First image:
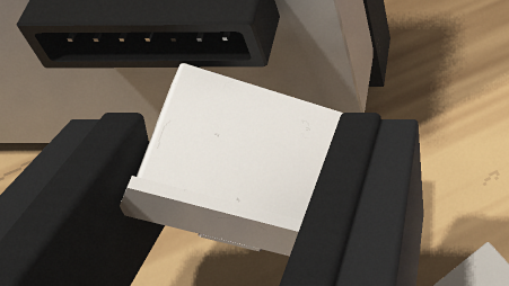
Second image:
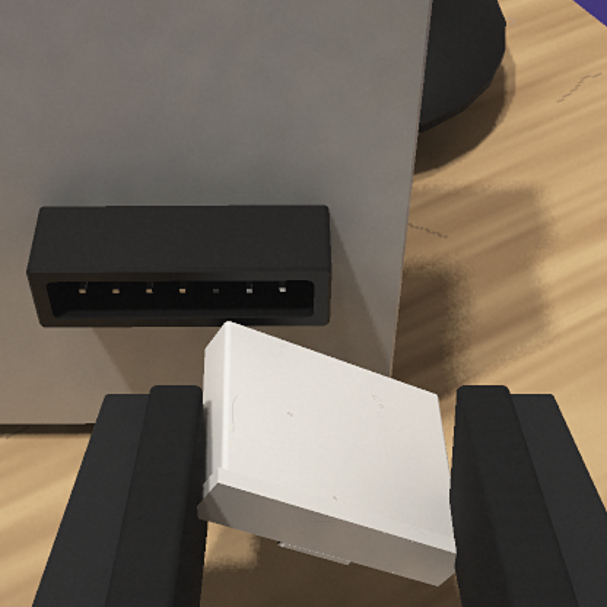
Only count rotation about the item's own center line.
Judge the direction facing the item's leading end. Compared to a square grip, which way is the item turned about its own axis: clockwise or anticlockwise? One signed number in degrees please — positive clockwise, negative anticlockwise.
-29

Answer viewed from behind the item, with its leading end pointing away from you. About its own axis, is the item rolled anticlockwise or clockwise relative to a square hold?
Clockwise
